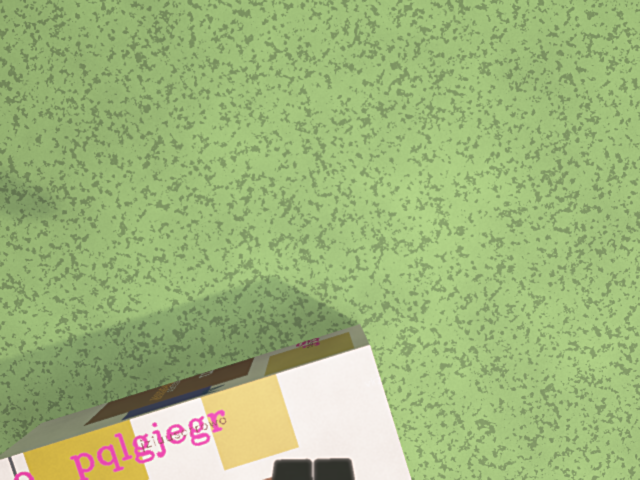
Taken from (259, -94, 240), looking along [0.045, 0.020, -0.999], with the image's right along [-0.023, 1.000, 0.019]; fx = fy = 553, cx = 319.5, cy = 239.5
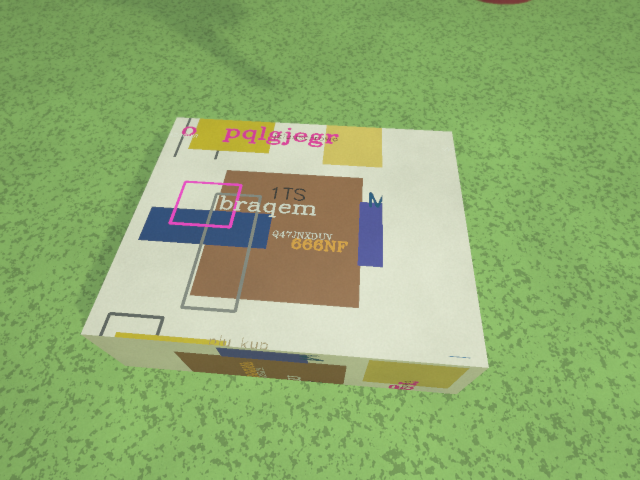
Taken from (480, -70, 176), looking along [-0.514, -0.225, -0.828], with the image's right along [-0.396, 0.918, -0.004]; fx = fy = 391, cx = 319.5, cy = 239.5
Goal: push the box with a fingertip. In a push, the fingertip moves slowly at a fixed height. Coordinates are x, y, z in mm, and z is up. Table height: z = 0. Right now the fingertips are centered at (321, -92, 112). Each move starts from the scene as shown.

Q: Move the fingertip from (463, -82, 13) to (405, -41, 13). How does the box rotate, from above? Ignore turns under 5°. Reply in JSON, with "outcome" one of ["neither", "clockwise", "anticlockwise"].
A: {"outcome": "anticlockwise"}

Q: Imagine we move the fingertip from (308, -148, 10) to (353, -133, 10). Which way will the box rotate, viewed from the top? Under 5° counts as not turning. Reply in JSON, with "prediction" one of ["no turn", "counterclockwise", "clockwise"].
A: {"prediction": "no turn"}

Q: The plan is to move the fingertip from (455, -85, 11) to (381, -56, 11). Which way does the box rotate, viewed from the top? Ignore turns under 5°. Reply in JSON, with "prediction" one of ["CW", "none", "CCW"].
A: {"prediction": "CCW"}

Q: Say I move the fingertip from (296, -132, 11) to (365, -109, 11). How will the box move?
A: It slides, and turns clockwise by about 15° (seen from above).

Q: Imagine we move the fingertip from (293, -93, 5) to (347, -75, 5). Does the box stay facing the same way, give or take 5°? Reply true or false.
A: false

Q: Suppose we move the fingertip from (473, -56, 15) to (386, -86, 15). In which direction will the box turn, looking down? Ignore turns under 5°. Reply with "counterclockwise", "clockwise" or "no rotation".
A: counterclockwise

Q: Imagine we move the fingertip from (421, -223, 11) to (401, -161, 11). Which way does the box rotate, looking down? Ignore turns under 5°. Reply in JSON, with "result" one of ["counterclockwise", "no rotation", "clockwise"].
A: {"result": "no rotation"}

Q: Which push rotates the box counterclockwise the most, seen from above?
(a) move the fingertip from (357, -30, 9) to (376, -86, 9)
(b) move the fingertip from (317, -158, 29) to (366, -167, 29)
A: (b)
